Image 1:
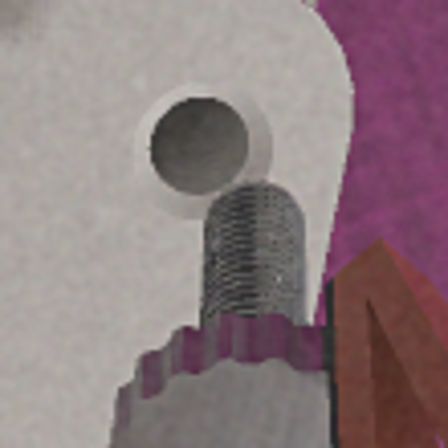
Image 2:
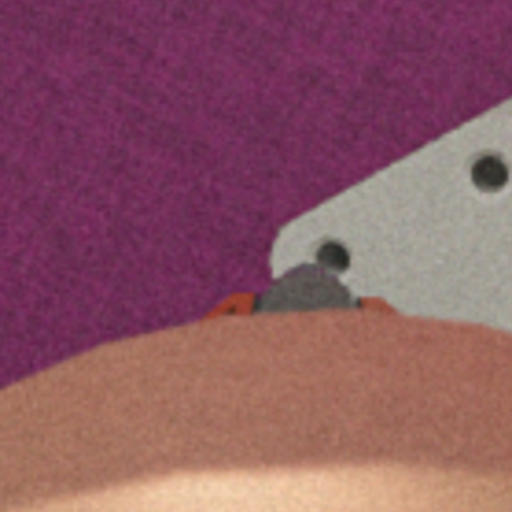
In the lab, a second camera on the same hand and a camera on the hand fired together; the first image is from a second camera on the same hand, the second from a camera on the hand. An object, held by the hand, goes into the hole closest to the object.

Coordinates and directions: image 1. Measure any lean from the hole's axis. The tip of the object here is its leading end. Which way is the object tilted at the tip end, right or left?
Right

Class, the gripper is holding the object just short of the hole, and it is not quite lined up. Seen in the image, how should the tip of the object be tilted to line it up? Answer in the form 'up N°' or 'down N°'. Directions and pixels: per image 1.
down 11.5°

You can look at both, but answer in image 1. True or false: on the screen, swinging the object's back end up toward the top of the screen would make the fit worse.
False

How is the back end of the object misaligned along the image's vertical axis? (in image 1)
Tilted down
